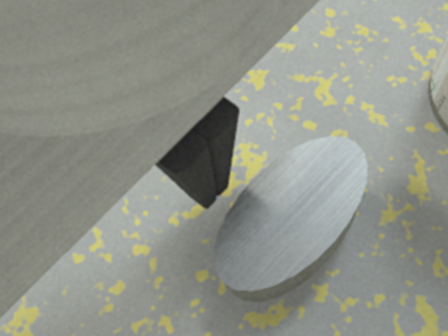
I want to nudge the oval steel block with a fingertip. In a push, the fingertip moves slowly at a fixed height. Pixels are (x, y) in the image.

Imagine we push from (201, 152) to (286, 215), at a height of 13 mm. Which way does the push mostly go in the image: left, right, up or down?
right

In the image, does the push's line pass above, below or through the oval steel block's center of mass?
Through it

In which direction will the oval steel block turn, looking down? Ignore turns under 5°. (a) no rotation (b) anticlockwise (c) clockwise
a
